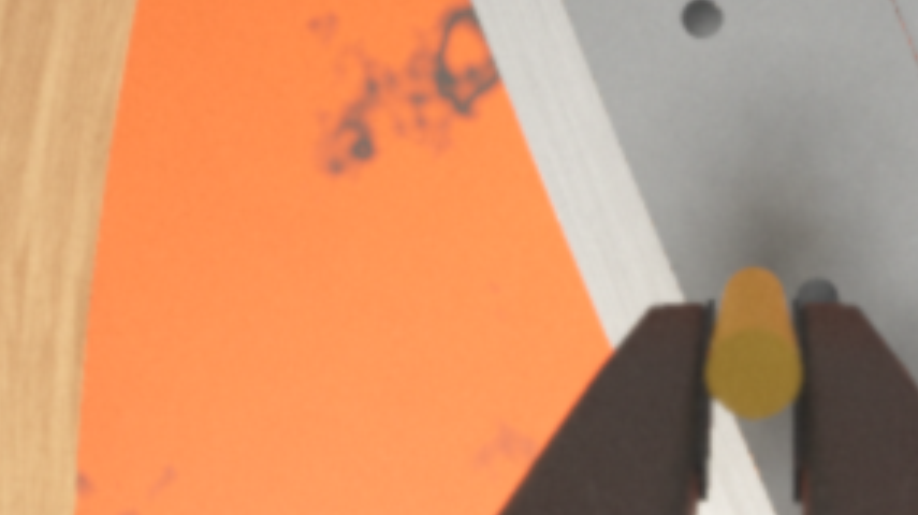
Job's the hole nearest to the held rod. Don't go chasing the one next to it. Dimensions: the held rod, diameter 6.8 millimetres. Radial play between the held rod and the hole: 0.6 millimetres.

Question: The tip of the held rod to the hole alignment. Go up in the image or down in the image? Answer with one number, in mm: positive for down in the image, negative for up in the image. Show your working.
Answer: Tip at (753, 297), hole at (817, 298)
Gap along the axis ≈ 87.8 mm
Pushed straight in, it lands at (763, 251)
Its miss has a component of 47.0 px up in the image
Scale that way ≈ 5.31 px/mm
Offset = 47.0 / 5.31 = 8.9 mm
Answer: +8.9

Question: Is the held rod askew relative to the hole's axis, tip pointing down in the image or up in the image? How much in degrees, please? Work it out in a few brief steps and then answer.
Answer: Tip at (753, 297)
30 mm back along its center line: (753, 336)
If it were straight, that would be at (746, 330)
The difference has a component of 6.0 px down in the image
At about 11.19 px/mm, that's 6.0 / 11.19 = 0.5 mm
Its rear end leans asin(0.5 / 30) = 1° that way, so its tip points up in the image
Answer: 1 degree up

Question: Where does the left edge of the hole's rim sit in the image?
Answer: (796, 298)

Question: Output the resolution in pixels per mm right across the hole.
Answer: 5.3

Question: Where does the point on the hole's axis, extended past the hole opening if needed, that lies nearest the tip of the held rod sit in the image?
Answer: (842, 374)
